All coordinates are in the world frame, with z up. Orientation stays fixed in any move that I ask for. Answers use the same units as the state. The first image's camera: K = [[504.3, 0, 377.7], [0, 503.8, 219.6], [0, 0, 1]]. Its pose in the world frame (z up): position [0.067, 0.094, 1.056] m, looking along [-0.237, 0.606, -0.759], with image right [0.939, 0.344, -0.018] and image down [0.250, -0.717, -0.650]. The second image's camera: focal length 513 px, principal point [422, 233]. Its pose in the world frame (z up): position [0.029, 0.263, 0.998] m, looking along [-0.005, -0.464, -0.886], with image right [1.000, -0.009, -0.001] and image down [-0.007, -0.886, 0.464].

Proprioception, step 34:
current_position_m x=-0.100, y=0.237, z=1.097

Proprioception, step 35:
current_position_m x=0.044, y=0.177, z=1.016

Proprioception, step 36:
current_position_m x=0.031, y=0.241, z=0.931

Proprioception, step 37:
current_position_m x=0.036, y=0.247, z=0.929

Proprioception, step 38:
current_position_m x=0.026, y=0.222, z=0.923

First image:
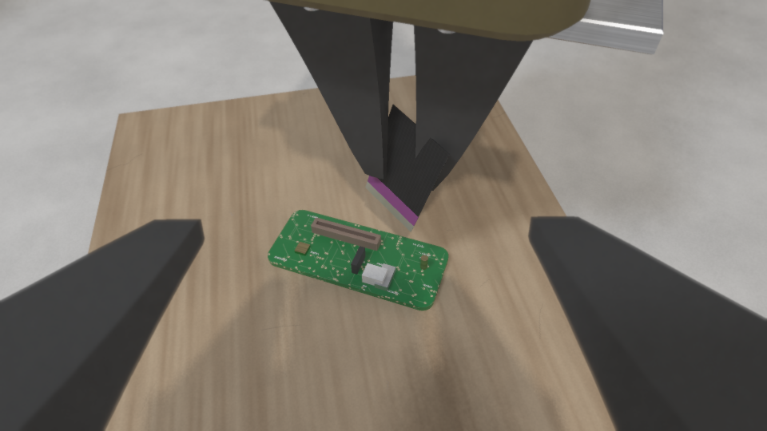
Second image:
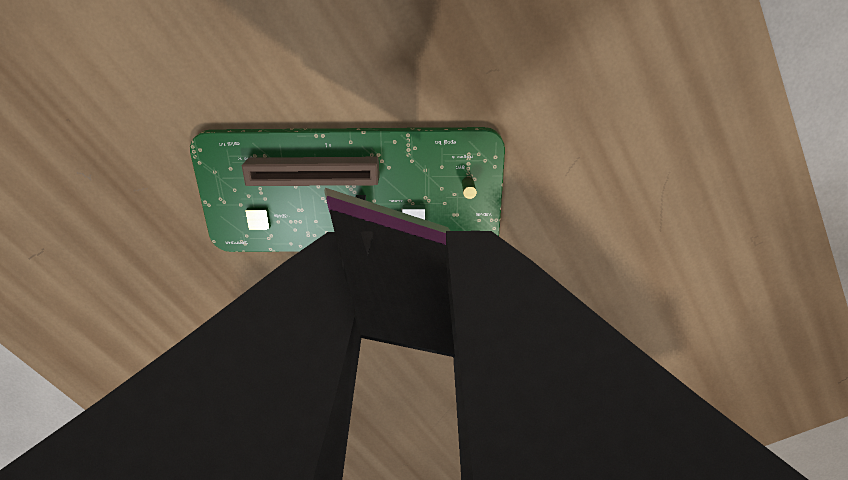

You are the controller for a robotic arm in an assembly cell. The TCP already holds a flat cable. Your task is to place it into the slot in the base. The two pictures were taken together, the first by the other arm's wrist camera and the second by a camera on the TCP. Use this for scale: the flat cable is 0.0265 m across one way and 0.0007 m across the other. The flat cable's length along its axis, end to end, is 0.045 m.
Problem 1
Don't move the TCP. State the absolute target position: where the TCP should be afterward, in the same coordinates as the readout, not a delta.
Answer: x=0.026, y=0.222, z=0.923
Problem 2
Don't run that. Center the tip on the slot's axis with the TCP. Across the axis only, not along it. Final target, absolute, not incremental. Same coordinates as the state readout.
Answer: x=0.006, y=0.221, z=0.923
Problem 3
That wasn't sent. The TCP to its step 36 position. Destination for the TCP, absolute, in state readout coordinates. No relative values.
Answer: x=0.031, y=0.241, z=0.931
